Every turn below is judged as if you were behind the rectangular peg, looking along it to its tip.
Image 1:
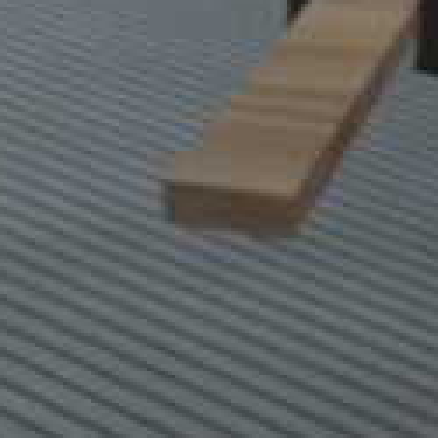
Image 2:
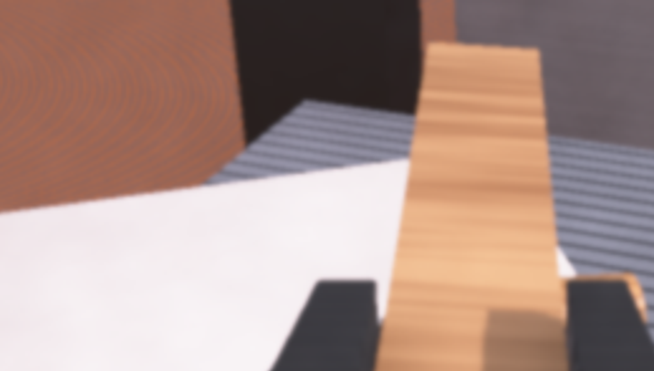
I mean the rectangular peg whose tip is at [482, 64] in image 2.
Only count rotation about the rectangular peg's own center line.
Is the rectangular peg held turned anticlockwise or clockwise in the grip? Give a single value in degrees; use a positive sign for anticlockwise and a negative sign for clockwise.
-4
